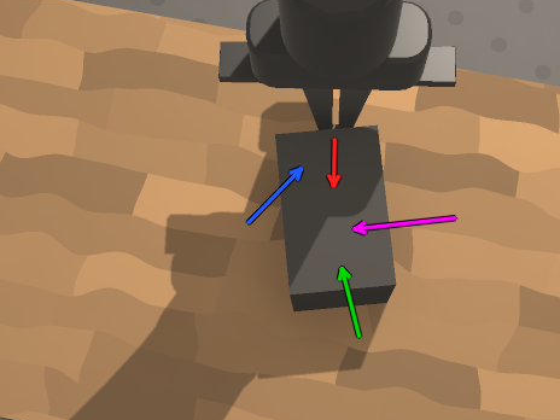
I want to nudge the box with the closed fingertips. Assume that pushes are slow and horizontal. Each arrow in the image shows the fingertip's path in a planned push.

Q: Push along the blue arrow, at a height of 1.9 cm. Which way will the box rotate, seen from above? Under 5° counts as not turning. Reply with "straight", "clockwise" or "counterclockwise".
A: clockwise
